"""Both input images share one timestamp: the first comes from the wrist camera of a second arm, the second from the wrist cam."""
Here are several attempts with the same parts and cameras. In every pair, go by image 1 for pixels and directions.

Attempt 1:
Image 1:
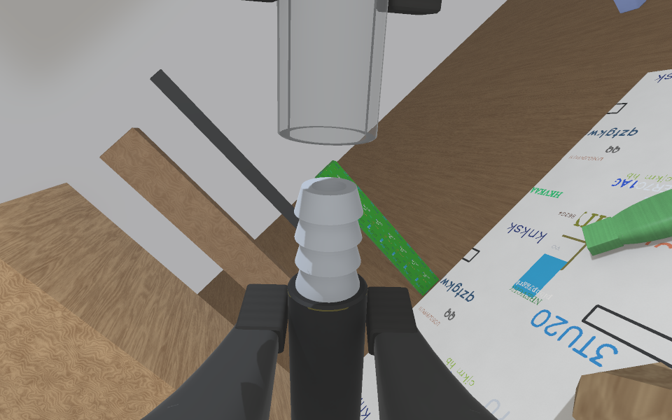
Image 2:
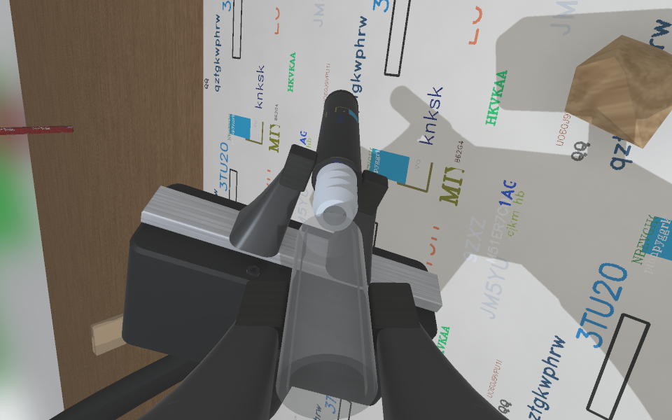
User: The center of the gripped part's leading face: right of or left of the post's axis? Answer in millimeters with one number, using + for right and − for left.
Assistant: 0
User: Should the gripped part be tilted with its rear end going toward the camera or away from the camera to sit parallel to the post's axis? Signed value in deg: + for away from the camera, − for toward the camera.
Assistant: -1
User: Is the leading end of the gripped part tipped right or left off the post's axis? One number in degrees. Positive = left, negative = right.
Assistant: 2
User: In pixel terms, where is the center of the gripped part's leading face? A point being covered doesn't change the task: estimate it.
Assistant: (327, 134)

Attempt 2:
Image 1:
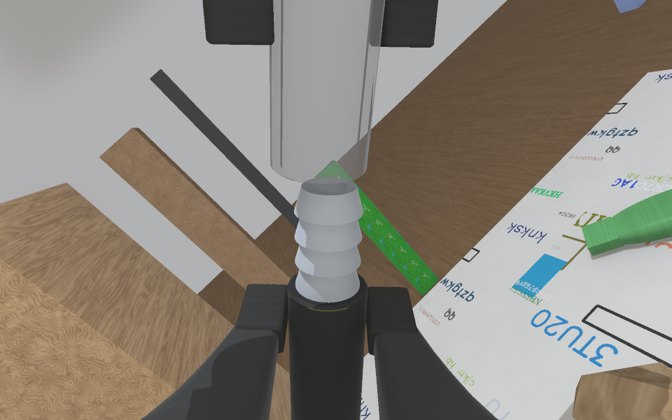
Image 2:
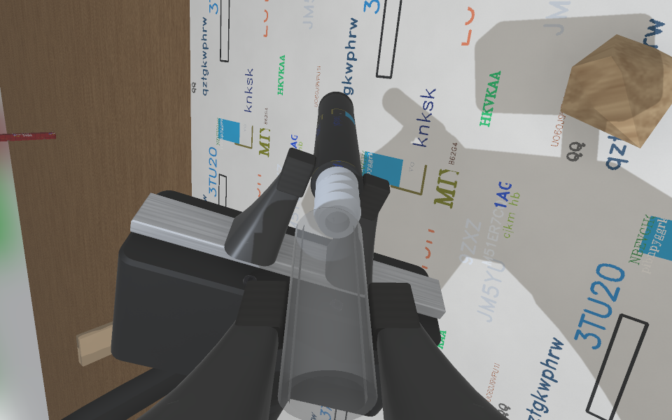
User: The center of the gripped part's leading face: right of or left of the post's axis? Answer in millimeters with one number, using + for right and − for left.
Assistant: -2
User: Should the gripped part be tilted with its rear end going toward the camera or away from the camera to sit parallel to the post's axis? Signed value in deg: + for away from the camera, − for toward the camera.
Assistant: 6
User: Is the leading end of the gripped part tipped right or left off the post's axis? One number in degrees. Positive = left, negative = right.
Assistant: 3
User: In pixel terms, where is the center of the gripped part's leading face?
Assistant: (318, 165)

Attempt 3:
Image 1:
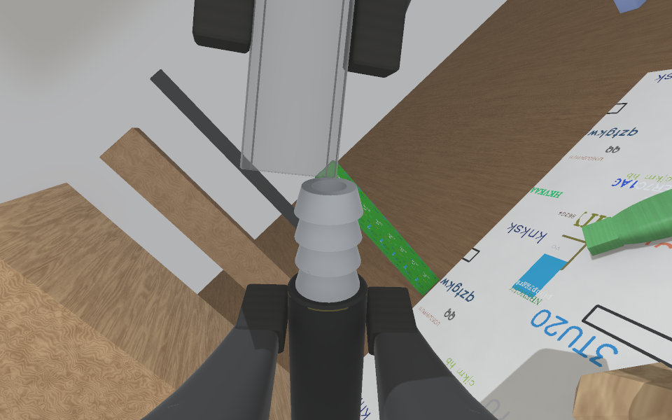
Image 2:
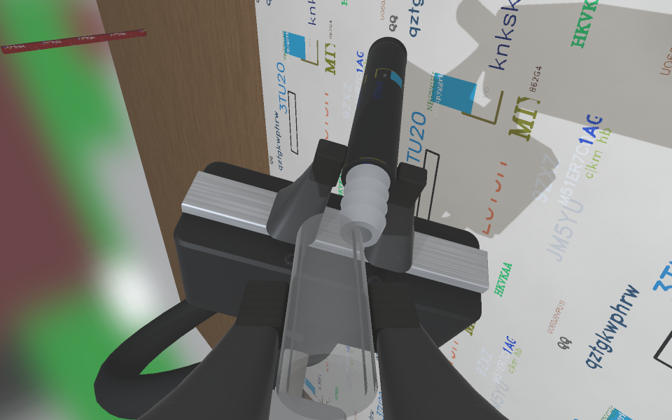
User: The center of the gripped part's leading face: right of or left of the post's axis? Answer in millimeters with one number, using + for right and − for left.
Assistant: -8
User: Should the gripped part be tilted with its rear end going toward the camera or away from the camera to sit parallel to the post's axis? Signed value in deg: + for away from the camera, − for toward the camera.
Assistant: -17
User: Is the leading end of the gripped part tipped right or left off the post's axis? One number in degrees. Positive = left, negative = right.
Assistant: 6
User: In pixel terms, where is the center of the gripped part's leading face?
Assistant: (288, 173)

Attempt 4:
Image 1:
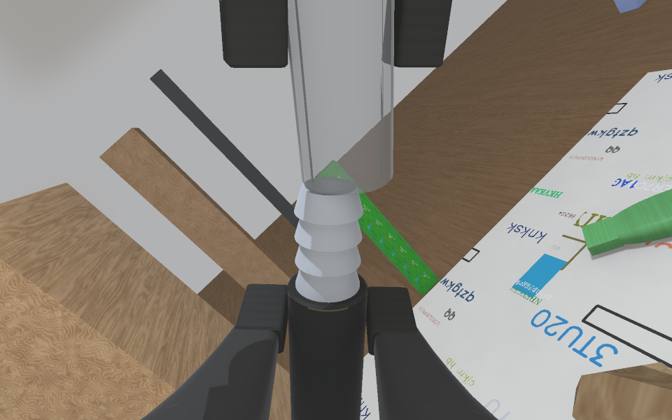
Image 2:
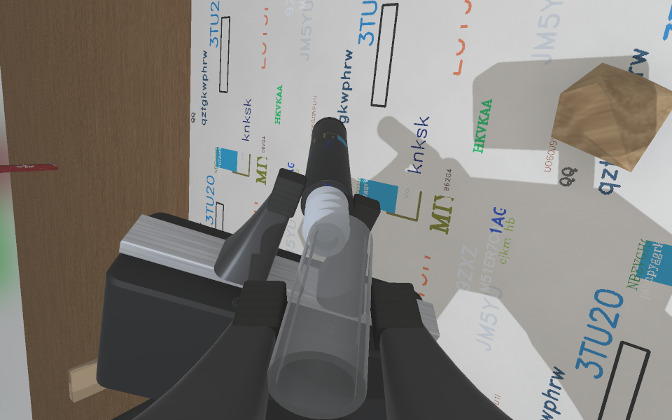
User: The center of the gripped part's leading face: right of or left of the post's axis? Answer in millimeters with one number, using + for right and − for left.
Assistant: 4
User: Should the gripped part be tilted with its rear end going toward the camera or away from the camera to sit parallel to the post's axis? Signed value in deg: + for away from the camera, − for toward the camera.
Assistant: 6
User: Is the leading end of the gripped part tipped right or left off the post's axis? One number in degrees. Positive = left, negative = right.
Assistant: -4
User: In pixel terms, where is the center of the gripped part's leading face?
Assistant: (347, 175)

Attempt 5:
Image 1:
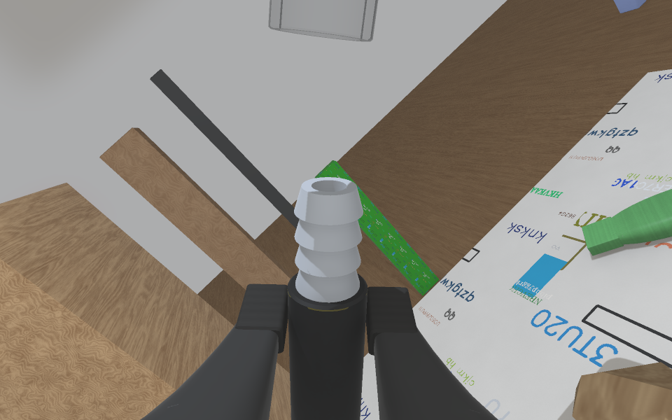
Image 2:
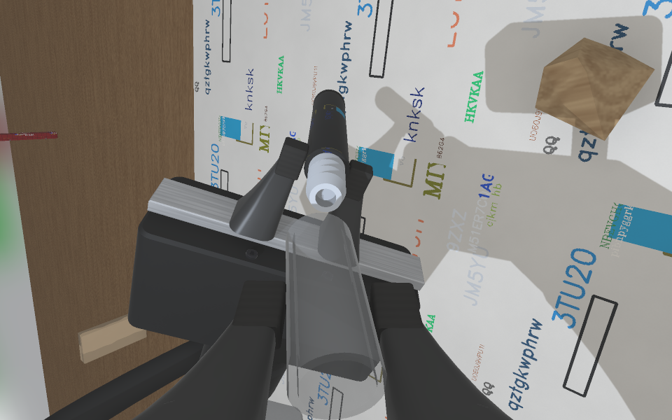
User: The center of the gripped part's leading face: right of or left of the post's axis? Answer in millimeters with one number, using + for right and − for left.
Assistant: -2
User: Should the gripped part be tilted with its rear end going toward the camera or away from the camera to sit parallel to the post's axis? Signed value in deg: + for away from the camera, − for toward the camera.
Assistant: -2
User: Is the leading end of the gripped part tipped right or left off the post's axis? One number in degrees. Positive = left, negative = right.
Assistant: 6
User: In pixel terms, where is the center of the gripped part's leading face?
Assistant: (320, 35)

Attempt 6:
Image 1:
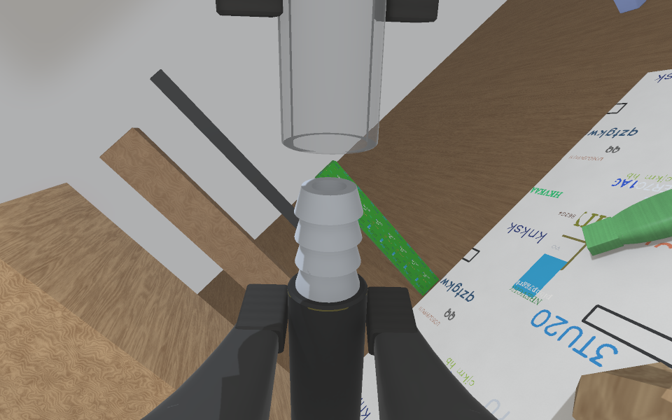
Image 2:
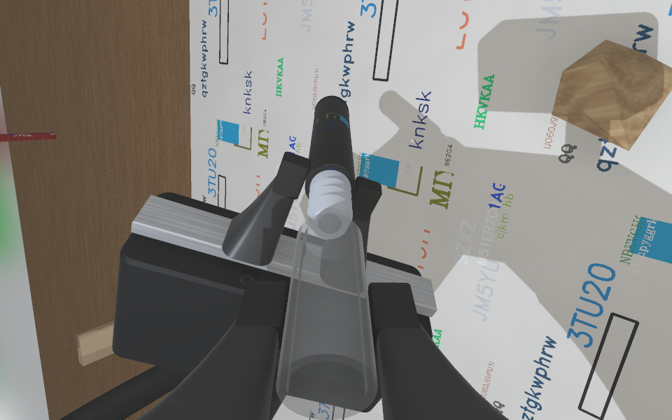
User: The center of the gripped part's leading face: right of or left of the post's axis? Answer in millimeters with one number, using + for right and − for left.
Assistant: 0
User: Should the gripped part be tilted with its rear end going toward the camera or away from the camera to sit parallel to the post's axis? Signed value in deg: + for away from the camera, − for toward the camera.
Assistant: 0
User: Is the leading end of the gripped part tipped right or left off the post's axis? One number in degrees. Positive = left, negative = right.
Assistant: 0
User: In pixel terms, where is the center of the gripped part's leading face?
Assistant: (329, 142)
